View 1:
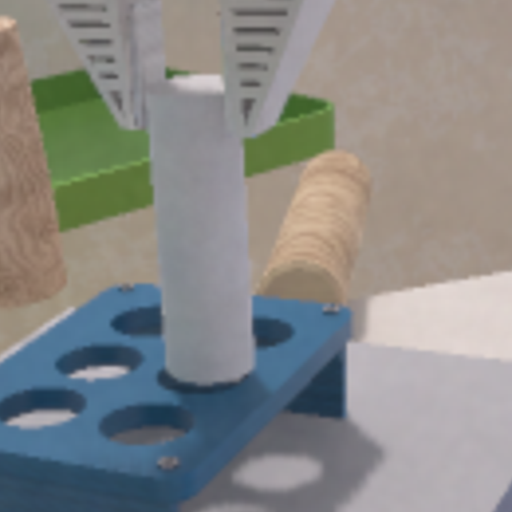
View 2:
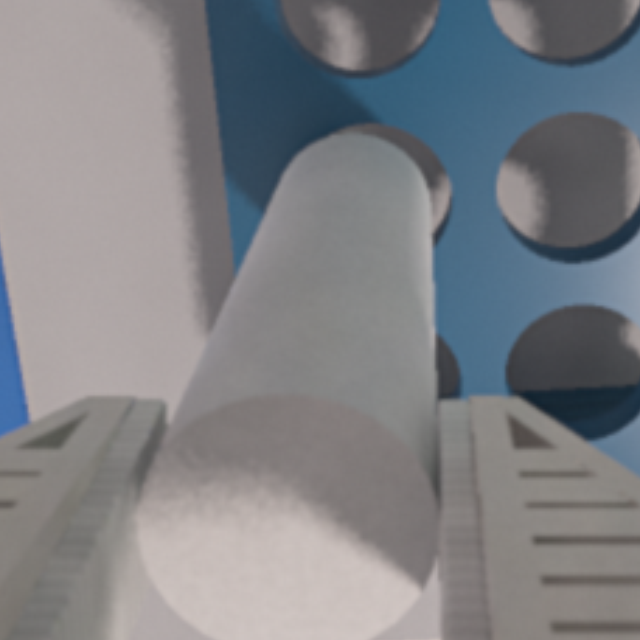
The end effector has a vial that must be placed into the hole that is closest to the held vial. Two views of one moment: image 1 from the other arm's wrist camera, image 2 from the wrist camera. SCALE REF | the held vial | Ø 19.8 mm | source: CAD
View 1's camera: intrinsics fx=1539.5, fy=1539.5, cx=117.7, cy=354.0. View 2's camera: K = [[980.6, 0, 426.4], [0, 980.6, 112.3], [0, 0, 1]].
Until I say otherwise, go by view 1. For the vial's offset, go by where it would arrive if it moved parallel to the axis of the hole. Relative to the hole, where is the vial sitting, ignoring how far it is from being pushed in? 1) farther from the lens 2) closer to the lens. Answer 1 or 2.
2

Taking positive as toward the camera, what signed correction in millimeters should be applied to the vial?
-1.2 mm

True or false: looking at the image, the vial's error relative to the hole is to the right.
True
